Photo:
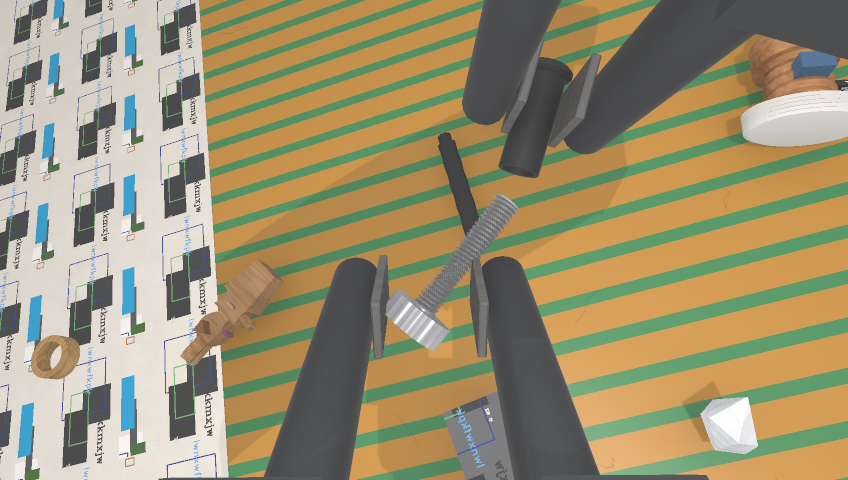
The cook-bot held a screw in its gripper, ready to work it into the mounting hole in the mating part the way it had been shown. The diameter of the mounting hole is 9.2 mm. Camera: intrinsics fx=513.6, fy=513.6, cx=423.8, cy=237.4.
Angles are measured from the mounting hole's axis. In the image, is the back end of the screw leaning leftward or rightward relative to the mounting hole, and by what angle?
Leftward, 21°
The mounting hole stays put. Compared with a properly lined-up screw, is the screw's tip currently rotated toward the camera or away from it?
The tip is rotated 3° away from the camera.
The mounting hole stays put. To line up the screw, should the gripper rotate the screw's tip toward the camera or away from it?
Rotate the tip 3° toward the camera.
